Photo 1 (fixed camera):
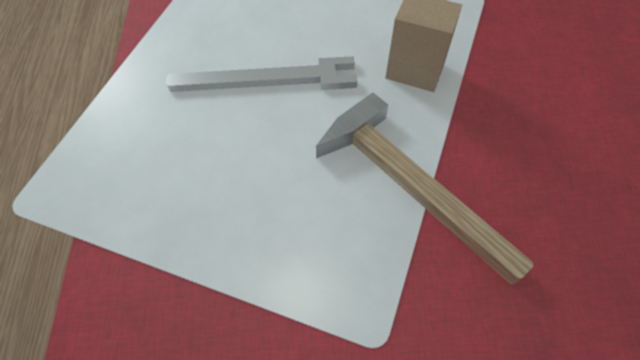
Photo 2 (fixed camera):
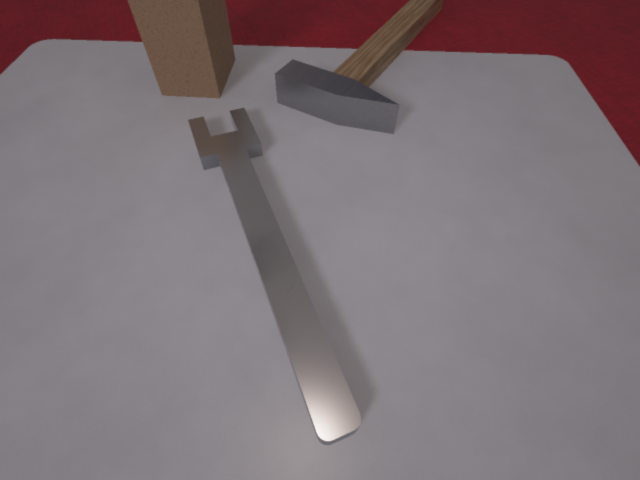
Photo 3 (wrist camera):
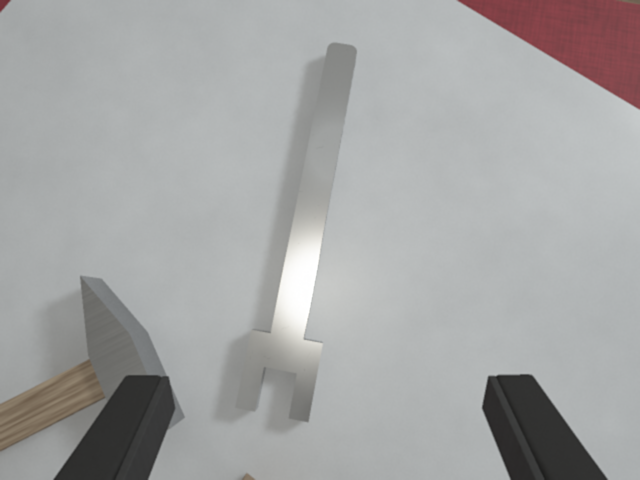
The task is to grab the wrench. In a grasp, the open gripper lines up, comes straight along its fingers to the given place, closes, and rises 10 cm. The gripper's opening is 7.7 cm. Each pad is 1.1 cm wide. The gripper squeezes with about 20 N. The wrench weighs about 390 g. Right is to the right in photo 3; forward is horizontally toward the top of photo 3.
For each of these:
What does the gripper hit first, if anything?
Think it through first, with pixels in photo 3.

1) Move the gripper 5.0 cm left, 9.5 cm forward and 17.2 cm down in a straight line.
Path of the gripper's tip: (327, 391) to (250, 193)
Height above the table: 15.1 cm to -2.1 cm
After 16.2 cm, a finger hits the wrench at (325, 218).
Answer: The wrench
